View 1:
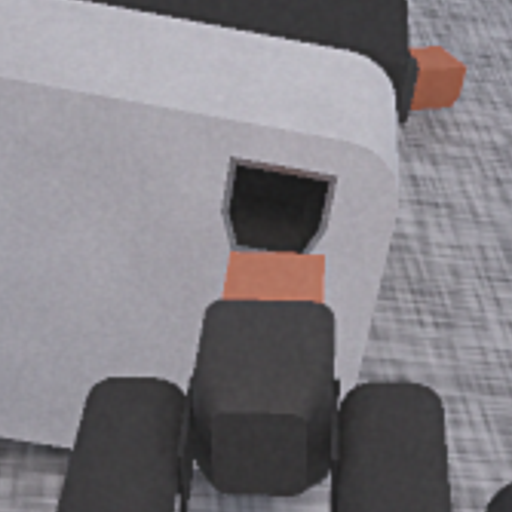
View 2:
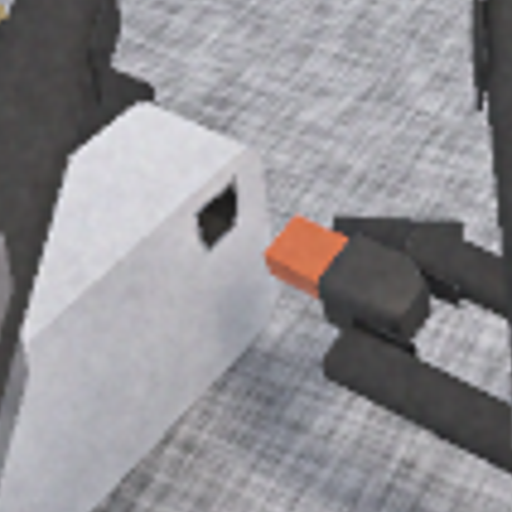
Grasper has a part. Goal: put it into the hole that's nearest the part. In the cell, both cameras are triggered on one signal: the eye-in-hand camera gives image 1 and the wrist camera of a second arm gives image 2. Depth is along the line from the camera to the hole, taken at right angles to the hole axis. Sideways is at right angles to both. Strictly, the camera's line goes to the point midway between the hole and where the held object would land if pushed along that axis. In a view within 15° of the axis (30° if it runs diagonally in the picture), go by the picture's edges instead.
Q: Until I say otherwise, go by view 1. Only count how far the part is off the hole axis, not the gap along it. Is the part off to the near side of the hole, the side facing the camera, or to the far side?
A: far
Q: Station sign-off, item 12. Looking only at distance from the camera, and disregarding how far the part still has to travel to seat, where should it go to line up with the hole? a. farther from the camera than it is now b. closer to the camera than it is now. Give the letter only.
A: b
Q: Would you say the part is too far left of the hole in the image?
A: No
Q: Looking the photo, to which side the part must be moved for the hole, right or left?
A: Left
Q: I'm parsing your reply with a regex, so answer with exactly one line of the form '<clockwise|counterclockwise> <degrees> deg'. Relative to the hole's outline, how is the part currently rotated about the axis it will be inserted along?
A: counterclockwise 10.1 deg
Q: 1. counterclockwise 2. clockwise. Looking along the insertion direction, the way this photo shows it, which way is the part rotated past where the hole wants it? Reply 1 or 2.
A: 1
